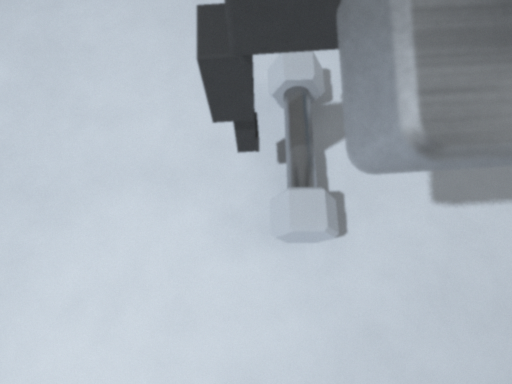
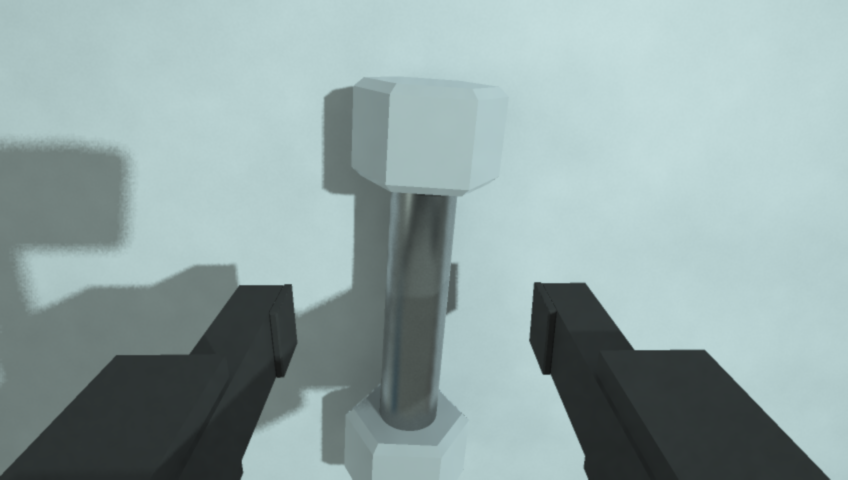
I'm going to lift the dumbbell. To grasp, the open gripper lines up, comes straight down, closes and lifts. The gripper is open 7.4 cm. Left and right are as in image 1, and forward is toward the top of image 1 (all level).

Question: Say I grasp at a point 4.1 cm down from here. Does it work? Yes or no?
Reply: Yes
